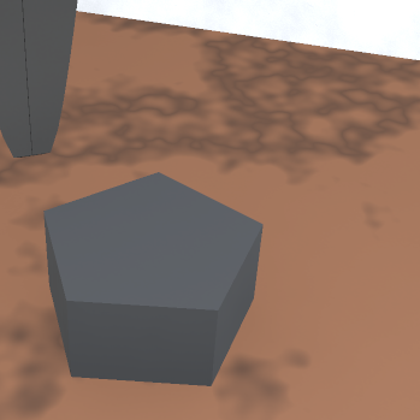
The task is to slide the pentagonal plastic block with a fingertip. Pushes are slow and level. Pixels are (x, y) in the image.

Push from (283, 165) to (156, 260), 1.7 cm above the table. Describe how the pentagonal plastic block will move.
It slides along with almost no turn.

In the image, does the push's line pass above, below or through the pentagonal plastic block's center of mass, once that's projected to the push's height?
Through it

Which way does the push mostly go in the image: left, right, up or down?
left
